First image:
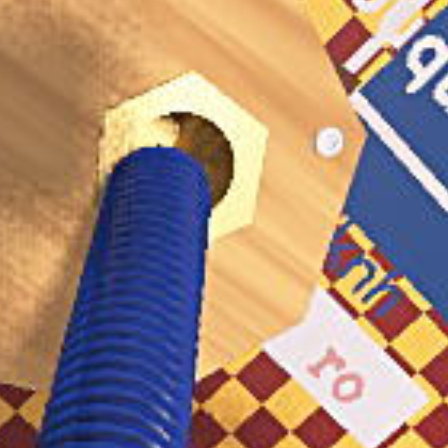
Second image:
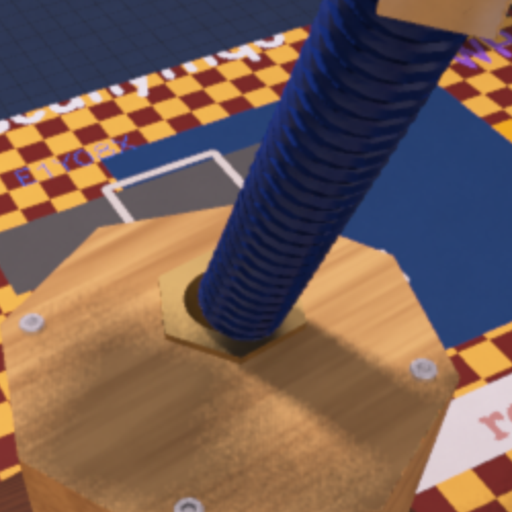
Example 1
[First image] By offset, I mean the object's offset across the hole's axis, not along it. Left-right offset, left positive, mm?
4.3 mm
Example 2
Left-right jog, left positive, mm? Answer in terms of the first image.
-4.3 mm
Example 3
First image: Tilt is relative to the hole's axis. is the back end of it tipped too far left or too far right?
left
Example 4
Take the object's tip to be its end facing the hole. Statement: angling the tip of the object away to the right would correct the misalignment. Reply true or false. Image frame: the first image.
false
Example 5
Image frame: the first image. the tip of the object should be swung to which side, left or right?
left
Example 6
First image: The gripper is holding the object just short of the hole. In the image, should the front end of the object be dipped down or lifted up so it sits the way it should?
down
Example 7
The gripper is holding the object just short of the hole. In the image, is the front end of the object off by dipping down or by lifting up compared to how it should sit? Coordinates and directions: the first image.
up
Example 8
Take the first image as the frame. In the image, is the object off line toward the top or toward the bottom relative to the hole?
Toward the bottom
